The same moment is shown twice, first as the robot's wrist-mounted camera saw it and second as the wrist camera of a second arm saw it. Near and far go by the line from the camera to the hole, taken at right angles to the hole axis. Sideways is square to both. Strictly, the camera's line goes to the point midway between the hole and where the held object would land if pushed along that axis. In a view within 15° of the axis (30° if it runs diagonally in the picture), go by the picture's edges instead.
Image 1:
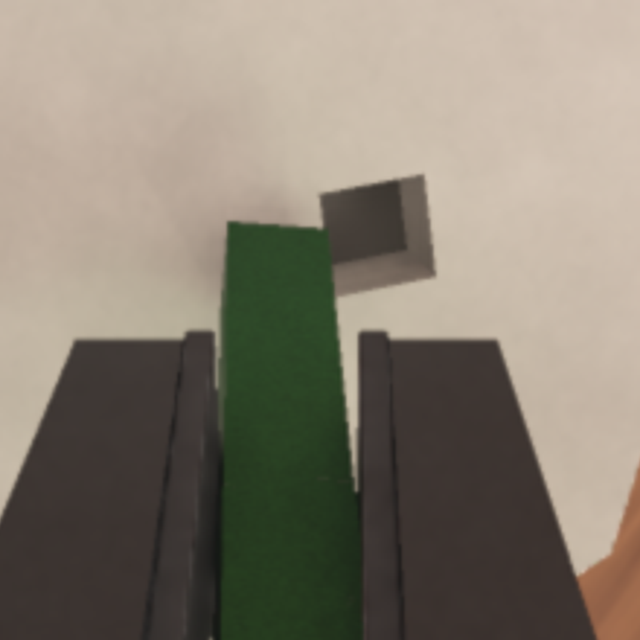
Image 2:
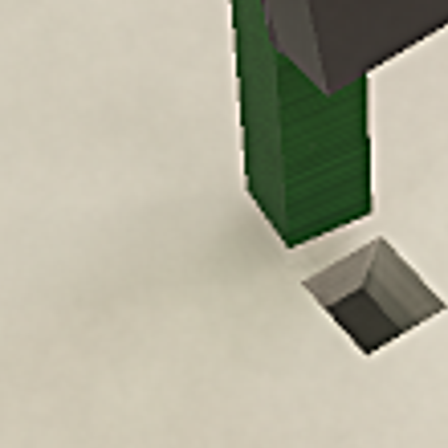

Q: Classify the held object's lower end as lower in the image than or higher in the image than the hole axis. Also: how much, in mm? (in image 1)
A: lower, 1.3 mm

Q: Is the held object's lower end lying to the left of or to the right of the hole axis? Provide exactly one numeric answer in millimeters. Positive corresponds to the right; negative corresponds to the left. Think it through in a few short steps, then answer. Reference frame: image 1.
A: Tip at (273, 270), hole at (378, 236)
Gap along the axis ≈ 2.7 mm
Pushed straight in, it lands at (265, 260)
Its miss has a component of 113.3 px to the left
Scale that way ≈ 13.07 px/mm
Offset = 113.3 / 13.07 = 8.7 mm
=> -8.7

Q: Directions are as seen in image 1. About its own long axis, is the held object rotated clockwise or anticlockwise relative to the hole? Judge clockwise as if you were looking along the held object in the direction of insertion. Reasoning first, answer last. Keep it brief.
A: Across its tip, its midline runs from (223, 267) to (323, 274)
Matched to the hole, that would run from (224, 276) to (323, 264)
So it's rolled about 12° clockwise
=> clockwise

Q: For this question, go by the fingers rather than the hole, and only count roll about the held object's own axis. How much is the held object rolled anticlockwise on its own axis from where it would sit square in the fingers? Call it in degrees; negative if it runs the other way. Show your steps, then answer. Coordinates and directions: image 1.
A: Across its tip, its midline runs from (223, 267) to (323, 274)
Square in the fingers, that would run from (223, 271) to (323, 269)
So it's rolled about 6° clockwise
=> -6

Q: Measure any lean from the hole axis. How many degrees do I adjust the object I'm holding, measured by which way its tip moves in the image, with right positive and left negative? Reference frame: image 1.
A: -12°

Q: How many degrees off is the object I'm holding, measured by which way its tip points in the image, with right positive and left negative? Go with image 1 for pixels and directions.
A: 12°

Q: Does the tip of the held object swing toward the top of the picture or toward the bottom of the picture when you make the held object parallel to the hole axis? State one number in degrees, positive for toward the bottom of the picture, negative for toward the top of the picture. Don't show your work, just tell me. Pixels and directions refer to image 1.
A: 7

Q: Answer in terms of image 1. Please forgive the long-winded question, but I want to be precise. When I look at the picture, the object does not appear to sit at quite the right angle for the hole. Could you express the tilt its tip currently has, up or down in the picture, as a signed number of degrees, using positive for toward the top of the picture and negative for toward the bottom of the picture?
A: +7°
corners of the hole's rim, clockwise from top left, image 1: (318, 193), (424, 173), (436, 277), (332, 298)
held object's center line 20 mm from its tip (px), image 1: (278, 397)
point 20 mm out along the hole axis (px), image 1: (460, 314)
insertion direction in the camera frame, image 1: [-0.25, -0.30, 0.92]
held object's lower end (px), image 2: (308, 201)
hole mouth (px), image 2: (374, 295)
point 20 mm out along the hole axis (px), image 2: (429, 154)
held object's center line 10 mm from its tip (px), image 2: (303, 119)
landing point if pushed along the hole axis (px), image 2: (302, 219)

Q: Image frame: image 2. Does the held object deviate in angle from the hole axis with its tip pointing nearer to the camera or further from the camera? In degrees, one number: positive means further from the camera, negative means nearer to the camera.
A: -3

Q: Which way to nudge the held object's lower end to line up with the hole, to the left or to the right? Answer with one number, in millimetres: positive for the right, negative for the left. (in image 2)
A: 7.3

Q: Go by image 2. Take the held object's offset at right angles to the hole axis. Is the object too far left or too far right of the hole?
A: left
